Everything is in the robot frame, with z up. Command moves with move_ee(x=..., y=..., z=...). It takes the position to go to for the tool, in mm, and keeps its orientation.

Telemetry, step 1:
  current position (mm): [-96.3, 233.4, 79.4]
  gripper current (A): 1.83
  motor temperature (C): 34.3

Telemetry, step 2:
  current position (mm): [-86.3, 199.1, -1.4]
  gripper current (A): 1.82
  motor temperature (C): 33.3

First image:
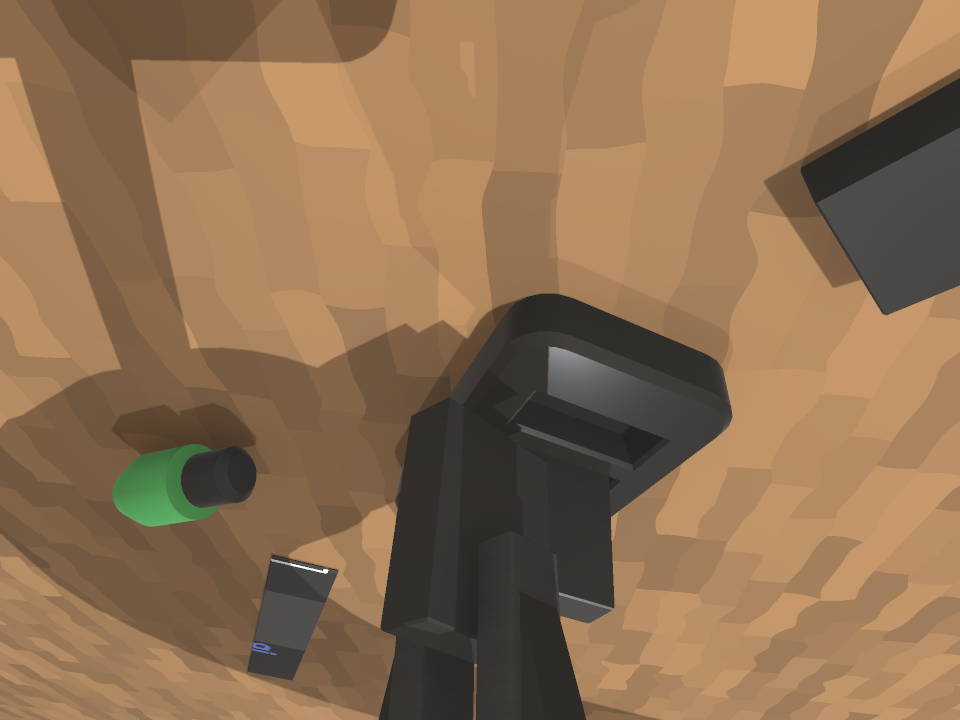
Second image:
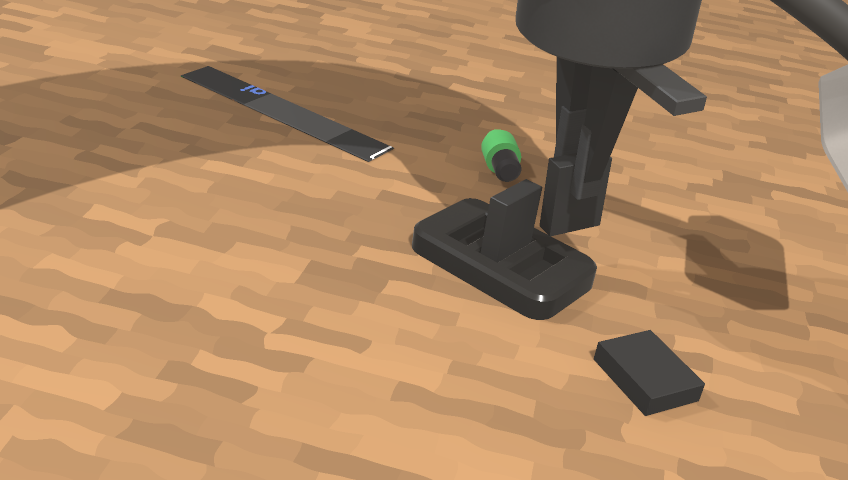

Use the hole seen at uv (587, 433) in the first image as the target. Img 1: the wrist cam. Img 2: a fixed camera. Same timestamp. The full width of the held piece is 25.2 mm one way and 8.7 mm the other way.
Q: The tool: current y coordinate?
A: 199.1
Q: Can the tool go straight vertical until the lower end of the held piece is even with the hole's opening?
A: move_ee(x=-86.3, y=199.1, z=-10.9)
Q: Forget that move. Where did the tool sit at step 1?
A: [-96.3, 233.4, 79.4]
